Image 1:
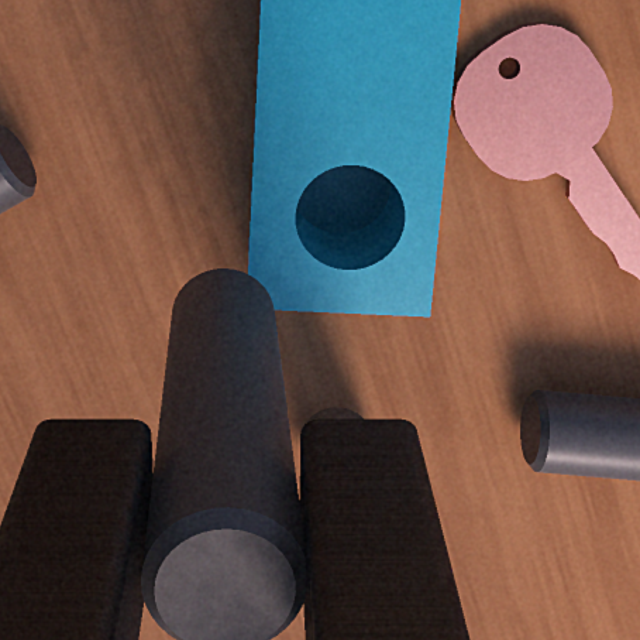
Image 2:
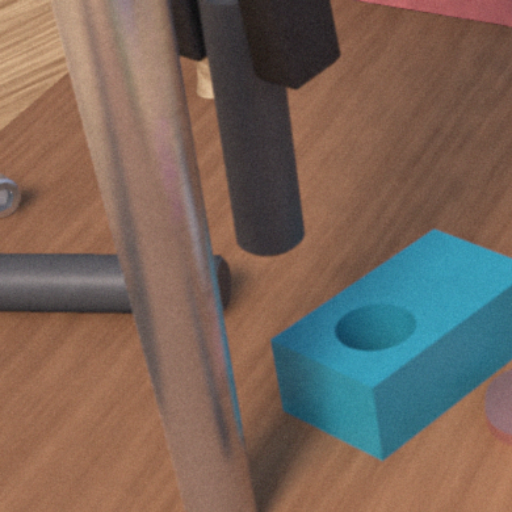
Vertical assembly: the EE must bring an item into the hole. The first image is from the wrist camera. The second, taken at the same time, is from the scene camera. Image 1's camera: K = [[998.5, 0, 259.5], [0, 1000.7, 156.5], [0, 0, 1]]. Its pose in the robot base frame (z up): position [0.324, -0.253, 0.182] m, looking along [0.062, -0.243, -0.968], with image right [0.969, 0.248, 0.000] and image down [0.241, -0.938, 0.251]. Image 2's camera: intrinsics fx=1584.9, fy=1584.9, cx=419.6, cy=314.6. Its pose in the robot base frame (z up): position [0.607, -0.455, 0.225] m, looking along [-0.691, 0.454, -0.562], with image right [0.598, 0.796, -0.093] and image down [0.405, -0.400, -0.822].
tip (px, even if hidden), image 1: (223, 313)
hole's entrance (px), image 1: (350, 218)
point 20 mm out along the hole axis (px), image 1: (361, 259)
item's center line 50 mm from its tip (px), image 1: (224, 510)
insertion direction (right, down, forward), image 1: [0.00, -0.25, 0.97]
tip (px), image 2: (271, 240)
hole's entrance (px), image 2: (375, 327)
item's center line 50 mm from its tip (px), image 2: (242, 38)
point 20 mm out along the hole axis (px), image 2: (365, 253)
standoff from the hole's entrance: 21 mm
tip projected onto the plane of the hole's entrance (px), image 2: (284, 317)
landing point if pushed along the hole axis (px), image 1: (227, 263)
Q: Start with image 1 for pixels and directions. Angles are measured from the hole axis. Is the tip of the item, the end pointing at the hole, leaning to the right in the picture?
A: No
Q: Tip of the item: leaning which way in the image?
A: Left
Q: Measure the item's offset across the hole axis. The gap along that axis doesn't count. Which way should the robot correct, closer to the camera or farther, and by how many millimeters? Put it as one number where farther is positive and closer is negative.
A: -6 mm
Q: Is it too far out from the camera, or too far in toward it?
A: Too far out from the camera, 6 mm.
